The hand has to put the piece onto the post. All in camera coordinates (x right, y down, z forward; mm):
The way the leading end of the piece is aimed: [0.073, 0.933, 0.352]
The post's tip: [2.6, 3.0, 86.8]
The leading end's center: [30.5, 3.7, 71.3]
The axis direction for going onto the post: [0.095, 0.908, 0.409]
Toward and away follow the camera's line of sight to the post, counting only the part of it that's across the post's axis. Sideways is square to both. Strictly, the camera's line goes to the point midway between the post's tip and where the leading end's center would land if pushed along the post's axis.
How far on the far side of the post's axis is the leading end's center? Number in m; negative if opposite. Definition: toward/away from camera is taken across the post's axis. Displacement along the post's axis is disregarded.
-0.0091
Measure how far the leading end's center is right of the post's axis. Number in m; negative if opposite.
0.0305
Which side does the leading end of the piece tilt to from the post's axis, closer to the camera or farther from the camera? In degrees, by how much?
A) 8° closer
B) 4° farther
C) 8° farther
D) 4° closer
D
